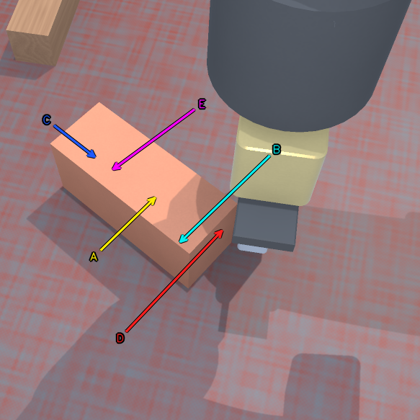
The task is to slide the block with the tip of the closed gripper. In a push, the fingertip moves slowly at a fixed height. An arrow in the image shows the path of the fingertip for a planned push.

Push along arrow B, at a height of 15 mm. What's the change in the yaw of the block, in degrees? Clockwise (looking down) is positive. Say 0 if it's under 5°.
37
